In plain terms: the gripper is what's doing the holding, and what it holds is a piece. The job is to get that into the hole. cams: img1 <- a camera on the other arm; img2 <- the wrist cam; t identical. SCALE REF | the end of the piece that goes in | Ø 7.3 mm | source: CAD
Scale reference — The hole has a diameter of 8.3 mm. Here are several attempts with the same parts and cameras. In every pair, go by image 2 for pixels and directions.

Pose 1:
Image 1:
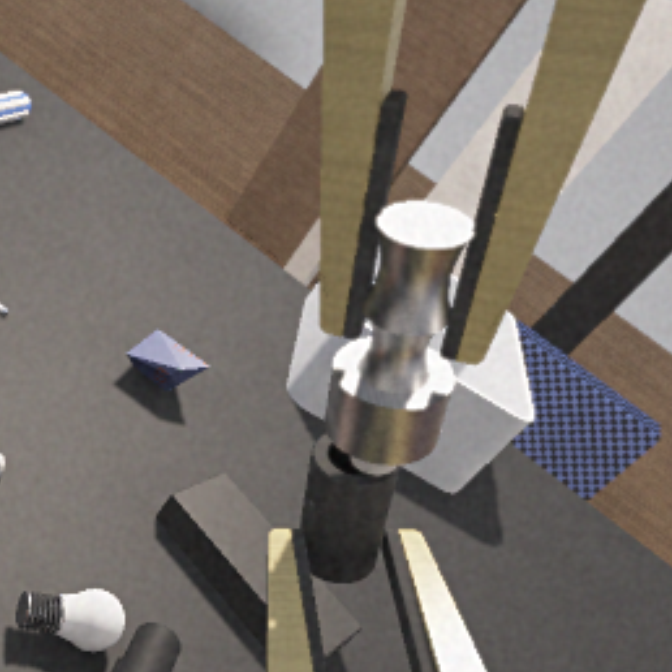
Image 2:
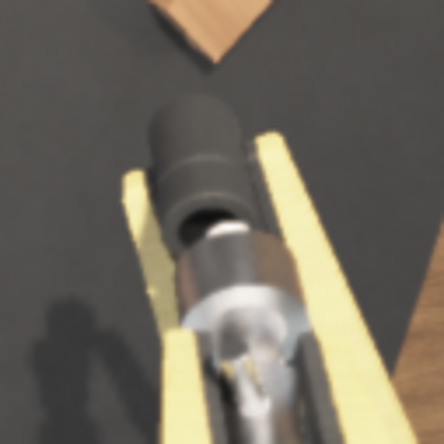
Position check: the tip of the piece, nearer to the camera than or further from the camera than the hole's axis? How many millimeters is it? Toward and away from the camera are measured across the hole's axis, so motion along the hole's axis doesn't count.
Further, 1.6 mm
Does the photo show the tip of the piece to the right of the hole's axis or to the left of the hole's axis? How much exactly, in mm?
Right, 2.5 mm

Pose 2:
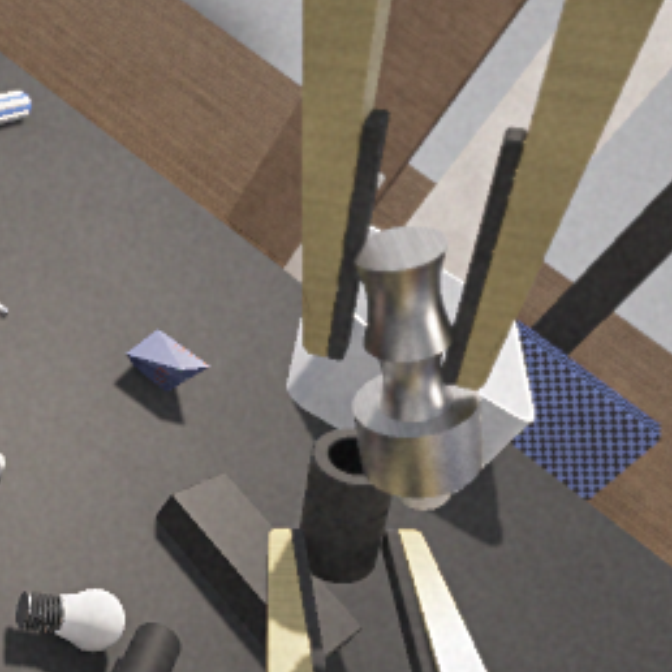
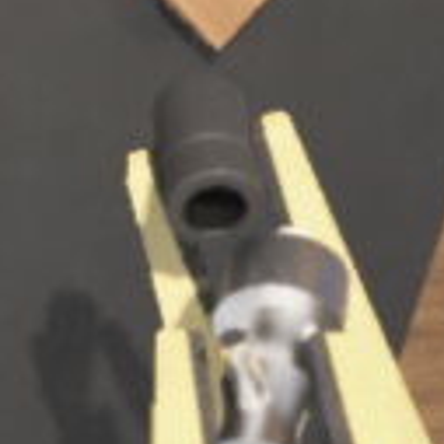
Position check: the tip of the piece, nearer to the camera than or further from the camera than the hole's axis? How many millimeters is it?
Further, 8.5 mm
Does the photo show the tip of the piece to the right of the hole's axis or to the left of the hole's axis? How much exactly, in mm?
Right, 9.1 mm

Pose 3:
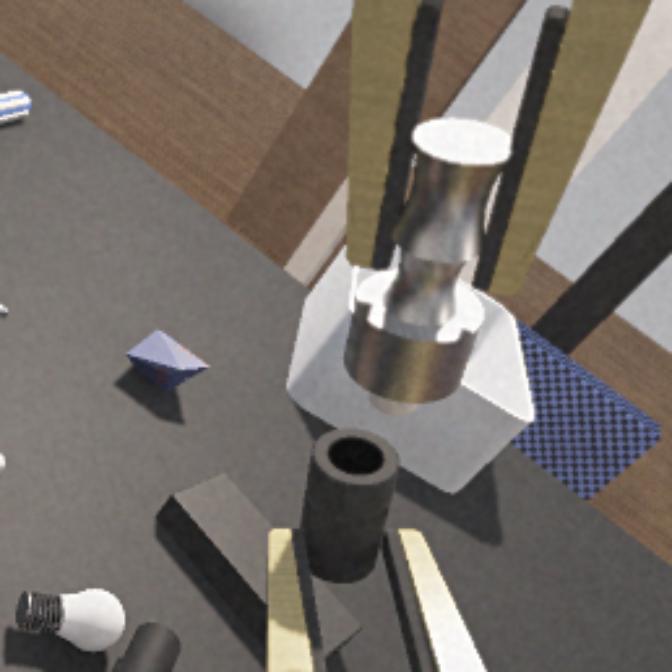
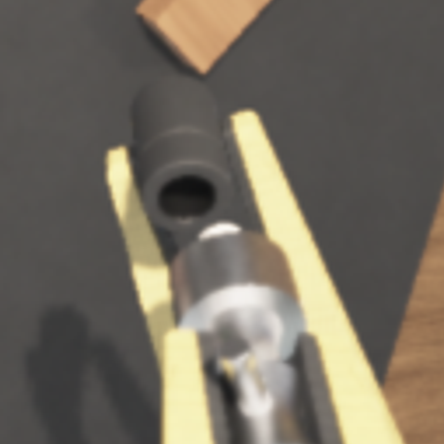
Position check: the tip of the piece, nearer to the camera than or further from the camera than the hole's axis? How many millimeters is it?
Nearer, 0.3 mm
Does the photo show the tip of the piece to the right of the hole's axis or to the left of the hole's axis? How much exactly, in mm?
Right, 3.7 mm
